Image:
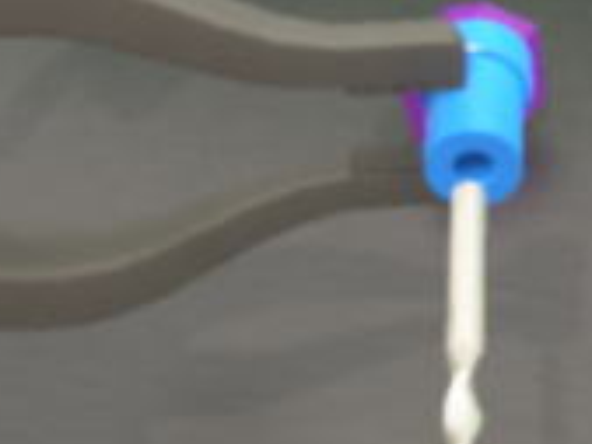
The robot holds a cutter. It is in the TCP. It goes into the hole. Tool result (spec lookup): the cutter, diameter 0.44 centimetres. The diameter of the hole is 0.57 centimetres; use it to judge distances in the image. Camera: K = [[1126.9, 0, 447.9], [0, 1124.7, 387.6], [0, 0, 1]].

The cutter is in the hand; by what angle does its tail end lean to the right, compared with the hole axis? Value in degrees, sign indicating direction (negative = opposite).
0

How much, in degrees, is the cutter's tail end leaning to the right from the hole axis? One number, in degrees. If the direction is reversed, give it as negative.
0

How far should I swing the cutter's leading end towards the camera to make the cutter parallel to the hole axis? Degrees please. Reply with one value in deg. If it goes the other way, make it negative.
0

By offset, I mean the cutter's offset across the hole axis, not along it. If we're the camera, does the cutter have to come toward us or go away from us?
away from us

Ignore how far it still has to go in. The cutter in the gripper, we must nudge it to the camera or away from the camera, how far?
Away from the camera, 1 mm.
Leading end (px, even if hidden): (468, 192)
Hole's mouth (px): (473, 169)
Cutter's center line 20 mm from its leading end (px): (465, 301)
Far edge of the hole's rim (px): (472, 184)
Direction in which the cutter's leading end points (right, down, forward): [0.03, -0.79, 0.62]
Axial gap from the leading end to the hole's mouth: 6 mm
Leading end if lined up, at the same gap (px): (472, 198)
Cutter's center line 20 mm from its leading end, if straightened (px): (464, 300)
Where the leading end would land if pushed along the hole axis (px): (469, 163)
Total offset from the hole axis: 1 mm
